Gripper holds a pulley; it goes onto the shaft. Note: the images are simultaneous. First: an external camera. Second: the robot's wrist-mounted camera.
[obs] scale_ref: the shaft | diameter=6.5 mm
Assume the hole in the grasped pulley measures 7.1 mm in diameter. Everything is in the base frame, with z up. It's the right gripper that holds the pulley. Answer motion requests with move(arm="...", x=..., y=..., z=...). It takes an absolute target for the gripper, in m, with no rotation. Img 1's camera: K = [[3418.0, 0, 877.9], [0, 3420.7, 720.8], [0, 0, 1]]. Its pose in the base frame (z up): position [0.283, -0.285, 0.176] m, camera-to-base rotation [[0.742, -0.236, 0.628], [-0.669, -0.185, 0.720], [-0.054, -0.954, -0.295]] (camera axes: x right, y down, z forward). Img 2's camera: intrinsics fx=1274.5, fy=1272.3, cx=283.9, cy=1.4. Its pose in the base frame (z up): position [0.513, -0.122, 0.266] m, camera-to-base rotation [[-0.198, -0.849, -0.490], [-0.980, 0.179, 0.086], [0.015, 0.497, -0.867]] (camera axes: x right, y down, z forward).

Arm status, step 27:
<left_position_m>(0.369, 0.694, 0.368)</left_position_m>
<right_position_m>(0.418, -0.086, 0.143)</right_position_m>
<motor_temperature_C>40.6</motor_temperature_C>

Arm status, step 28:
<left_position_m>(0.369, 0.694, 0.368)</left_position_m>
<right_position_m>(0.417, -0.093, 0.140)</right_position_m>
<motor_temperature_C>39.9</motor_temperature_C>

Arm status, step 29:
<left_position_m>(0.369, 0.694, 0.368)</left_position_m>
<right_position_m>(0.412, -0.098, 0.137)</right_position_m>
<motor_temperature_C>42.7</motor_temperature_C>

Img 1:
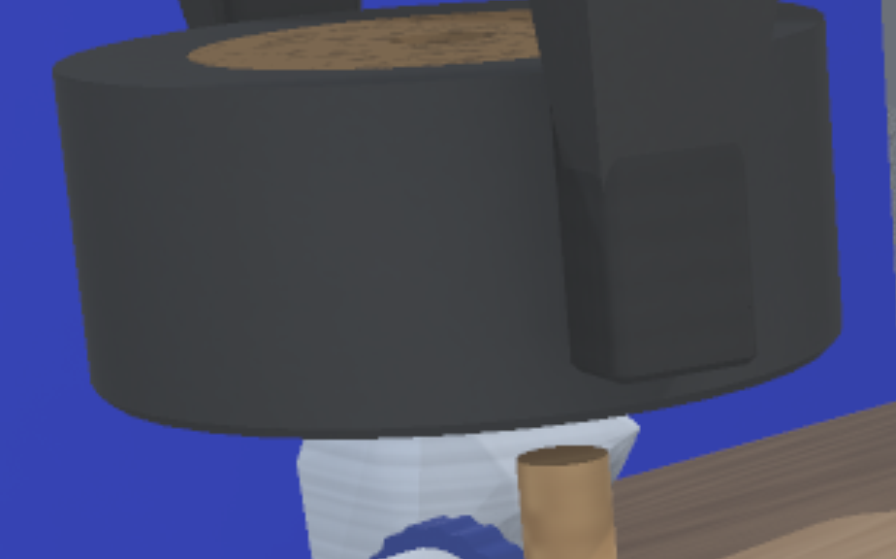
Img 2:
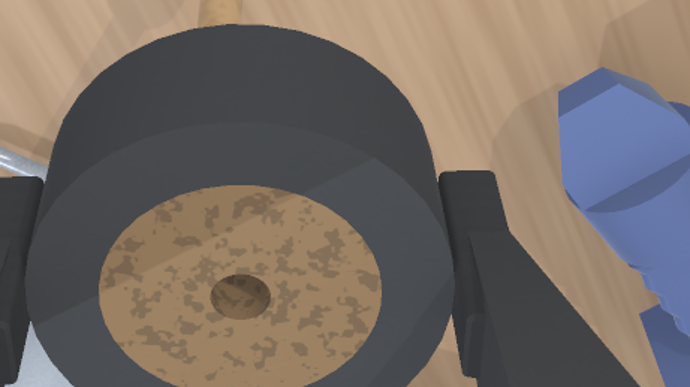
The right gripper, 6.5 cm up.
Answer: move(arm="right", x=0.412, y=-0.098, z=0.202)
